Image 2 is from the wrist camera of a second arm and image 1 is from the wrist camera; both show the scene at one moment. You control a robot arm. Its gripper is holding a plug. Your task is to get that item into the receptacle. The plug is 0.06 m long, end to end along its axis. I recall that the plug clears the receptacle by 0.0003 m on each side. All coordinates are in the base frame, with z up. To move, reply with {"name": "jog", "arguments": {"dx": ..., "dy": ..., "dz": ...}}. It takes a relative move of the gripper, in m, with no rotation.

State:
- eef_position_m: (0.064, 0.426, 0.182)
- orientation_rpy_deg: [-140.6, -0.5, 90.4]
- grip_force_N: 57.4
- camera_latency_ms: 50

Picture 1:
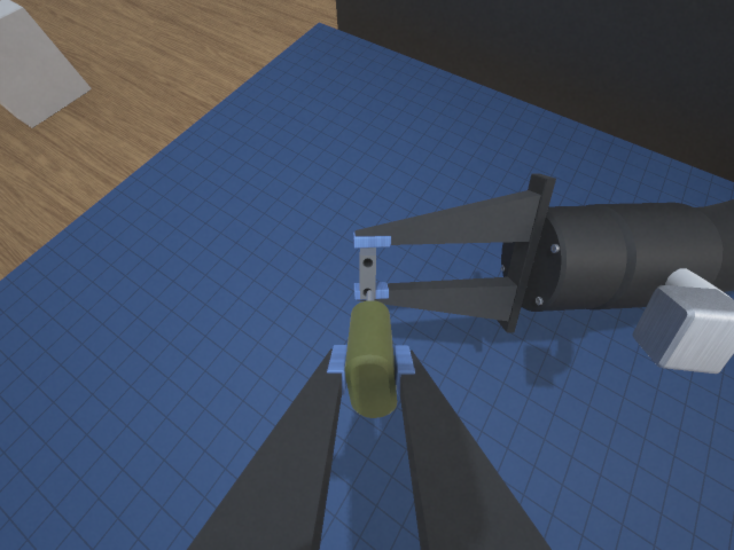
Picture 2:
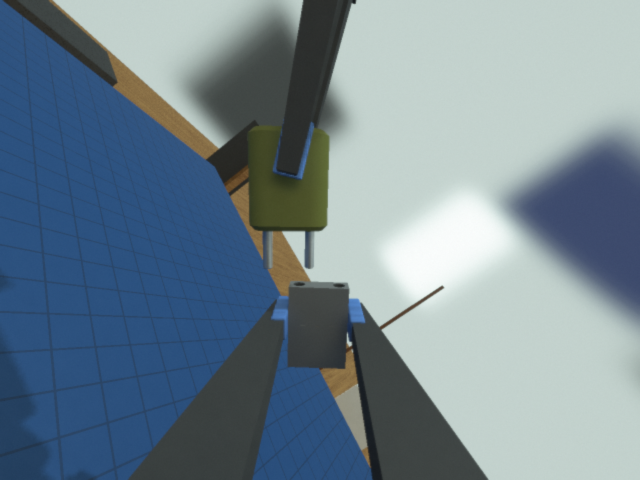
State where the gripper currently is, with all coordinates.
(0.064, 0.426, 0.182)
